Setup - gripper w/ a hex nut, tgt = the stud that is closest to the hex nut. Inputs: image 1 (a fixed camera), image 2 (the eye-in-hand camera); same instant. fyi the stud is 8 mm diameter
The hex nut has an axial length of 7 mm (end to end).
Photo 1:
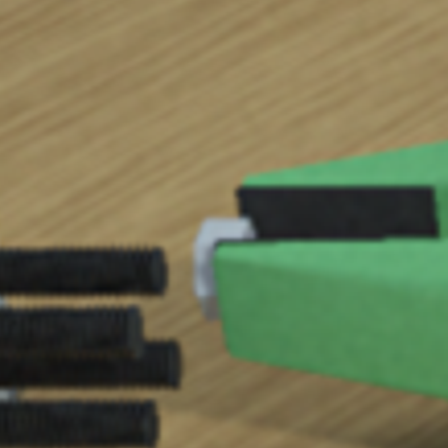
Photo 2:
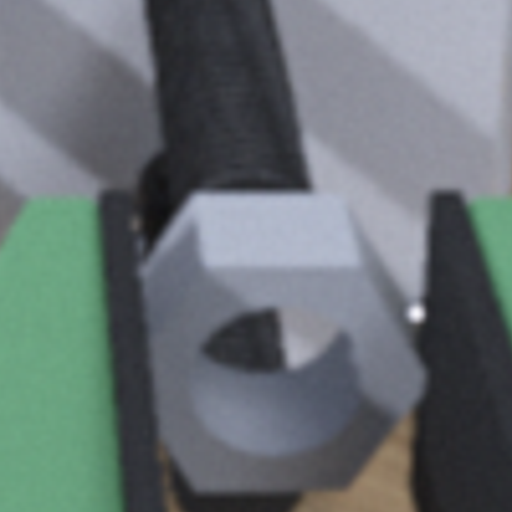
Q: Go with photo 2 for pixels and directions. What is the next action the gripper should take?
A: It's lined up and straight, so slide it straight on.
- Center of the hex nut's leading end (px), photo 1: (204, 270)
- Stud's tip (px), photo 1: (162, 271)
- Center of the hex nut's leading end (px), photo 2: (263, 302)
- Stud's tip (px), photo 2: (250, 237)
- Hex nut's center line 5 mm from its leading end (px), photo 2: (273, 359)
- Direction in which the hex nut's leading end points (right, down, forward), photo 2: [0.00, -0.36, 0.93]
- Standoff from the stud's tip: 0.65 cm
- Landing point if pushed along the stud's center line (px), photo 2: (250, 234)
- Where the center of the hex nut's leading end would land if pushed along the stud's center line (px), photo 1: (162, 270)
